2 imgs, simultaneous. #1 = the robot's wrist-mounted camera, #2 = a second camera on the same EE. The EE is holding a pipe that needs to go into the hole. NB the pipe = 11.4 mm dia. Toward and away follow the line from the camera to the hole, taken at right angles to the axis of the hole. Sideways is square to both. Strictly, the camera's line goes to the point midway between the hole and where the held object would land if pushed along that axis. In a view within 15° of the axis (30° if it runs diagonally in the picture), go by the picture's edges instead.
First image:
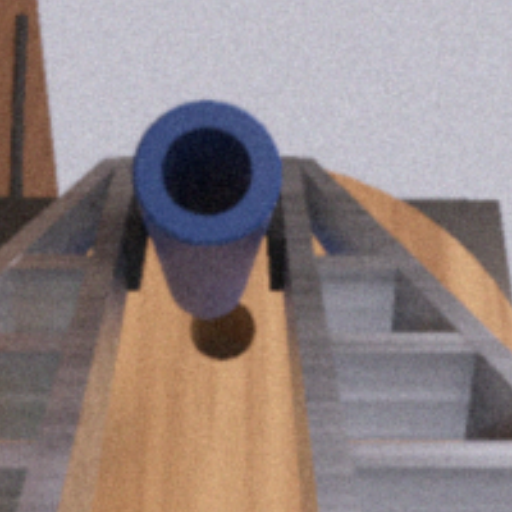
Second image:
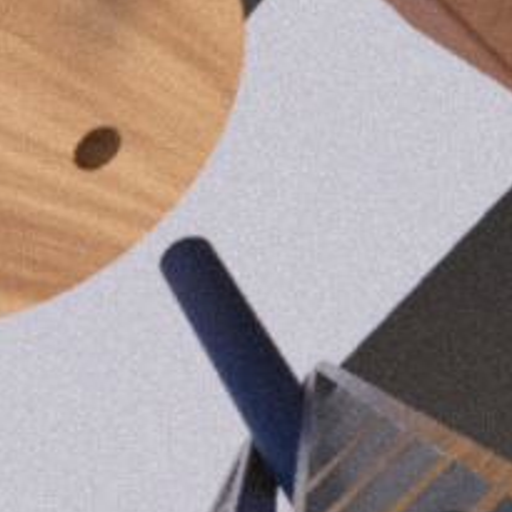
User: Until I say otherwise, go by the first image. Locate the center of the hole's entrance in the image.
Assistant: (222, 328)
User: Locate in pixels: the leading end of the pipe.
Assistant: (206, 278)
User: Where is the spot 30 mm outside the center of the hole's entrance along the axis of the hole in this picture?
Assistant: (223, 262)
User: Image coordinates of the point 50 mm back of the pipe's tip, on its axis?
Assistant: (206, 213)
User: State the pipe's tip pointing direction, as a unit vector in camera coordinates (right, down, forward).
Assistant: [-0.02, 0.20, 0.98]
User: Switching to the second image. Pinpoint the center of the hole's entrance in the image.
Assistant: (97, 148)
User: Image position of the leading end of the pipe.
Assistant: (186, 259)
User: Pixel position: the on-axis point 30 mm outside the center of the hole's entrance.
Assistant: (169, 235)
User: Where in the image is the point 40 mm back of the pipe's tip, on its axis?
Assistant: (272, 402)
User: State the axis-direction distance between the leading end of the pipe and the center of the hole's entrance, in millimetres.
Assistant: 42.7 mm
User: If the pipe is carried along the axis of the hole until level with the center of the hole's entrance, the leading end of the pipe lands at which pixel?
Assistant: (79, 129)
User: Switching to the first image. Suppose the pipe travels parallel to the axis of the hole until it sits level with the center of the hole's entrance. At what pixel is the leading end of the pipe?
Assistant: (209, 371)
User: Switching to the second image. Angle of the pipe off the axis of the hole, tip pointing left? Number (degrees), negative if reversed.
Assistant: -6
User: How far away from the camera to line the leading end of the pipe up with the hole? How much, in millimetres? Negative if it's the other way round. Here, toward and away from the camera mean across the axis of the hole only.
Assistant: 8.6
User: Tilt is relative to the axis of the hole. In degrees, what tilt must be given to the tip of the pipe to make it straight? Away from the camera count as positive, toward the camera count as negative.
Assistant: -15°
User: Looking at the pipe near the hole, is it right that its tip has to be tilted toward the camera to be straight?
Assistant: Yes
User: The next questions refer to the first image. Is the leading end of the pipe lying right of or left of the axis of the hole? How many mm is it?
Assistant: left, 2.5 mm
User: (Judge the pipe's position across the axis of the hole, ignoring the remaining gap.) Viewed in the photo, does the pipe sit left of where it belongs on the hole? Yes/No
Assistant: Yes
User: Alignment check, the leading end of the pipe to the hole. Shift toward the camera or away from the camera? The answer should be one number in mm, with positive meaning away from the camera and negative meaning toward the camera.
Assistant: 8.2
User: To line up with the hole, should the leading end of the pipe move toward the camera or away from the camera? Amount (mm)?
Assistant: away, 8.2 mm
